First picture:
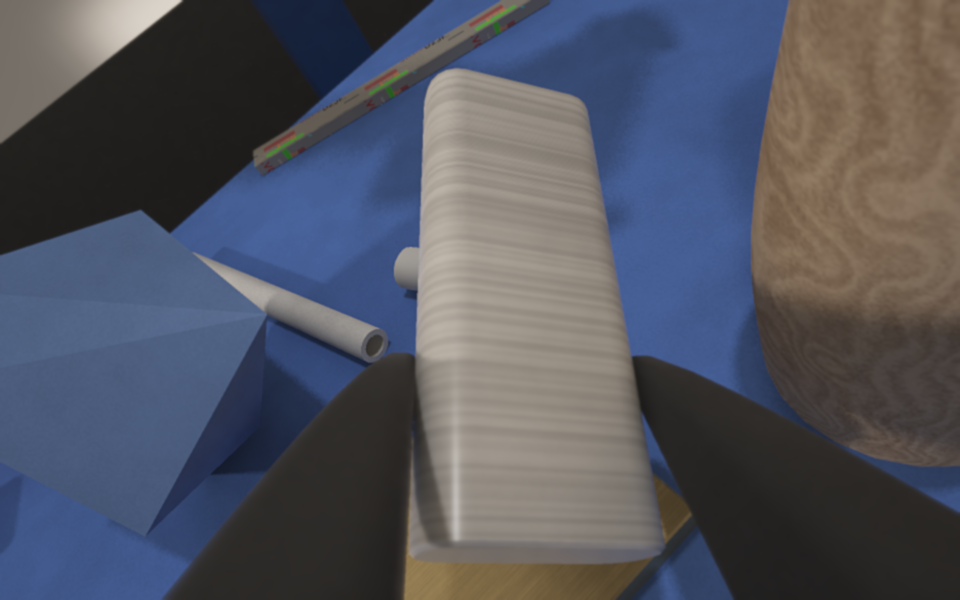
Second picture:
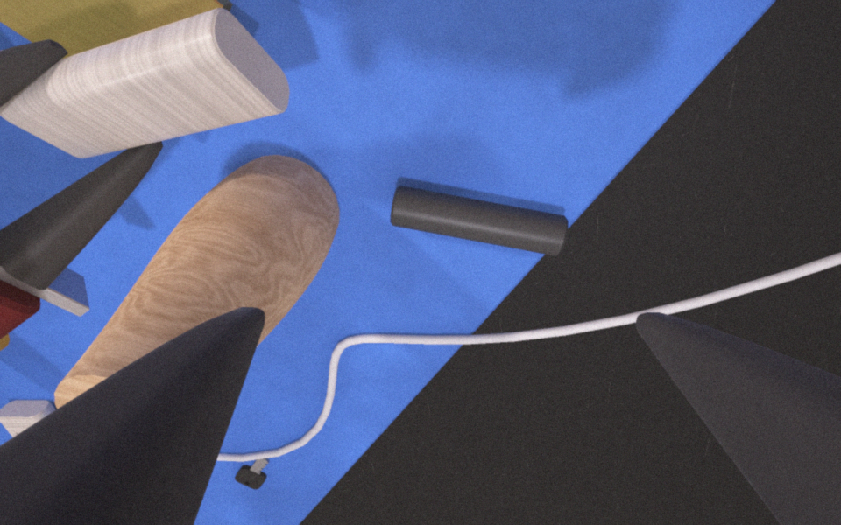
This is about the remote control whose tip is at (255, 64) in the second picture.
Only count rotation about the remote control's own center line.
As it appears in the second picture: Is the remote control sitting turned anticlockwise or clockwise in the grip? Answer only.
anticlockwise
